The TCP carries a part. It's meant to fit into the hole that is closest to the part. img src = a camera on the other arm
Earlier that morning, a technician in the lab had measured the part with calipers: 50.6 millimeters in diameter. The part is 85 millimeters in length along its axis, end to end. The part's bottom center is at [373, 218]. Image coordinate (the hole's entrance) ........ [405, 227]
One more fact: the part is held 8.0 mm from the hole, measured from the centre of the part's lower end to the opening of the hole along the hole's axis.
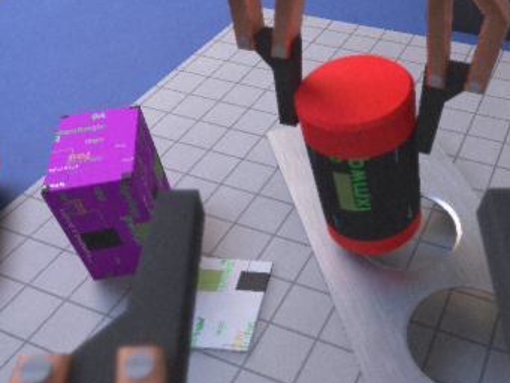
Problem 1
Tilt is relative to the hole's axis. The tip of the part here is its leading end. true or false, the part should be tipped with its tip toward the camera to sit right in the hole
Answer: true
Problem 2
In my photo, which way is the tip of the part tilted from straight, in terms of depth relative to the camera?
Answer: Away from the camera
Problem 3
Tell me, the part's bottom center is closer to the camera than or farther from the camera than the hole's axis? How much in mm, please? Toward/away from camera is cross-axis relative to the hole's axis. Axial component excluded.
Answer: Closer, 1 mm
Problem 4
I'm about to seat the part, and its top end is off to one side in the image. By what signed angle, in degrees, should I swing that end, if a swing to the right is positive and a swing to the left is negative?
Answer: 5°
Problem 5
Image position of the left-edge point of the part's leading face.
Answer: [330, 219]
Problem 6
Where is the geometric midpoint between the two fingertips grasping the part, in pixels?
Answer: [356, 133]
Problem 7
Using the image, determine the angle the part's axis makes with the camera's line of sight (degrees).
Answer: 40°
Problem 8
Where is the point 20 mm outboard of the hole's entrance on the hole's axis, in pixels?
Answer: [406, 201]
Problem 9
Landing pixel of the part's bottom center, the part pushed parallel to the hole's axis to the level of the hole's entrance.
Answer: [374, 228]
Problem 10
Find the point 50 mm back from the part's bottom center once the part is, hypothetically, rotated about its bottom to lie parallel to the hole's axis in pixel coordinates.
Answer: [373, 143]
